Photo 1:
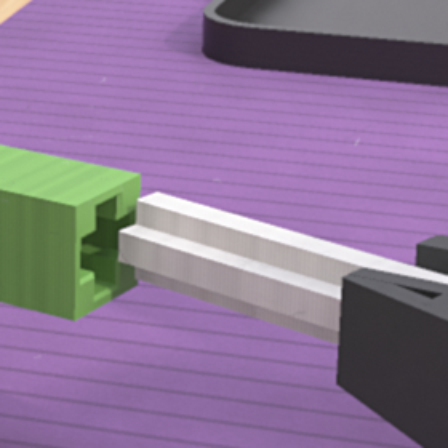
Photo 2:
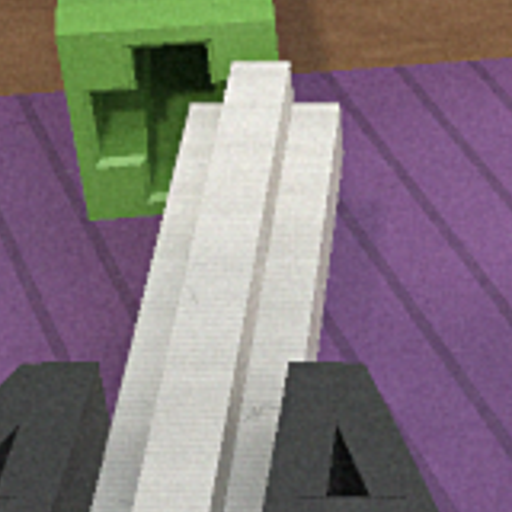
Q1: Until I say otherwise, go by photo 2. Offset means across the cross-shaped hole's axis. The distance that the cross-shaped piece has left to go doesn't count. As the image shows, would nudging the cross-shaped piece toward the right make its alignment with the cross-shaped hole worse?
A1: Yes
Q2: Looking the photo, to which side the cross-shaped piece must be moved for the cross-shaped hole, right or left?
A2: Left
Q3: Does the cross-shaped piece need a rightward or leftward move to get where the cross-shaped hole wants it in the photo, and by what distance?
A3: Leftward, 6.9 mm
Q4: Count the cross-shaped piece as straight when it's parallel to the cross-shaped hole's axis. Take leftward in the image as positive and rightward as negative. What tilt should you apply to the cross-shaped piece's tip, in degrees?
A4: 9°
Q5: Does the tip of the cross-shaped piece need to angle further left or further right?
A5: Further left
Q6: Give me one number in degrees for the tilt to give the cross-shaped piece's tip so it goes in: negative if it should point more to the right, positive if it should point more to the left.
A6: +9°
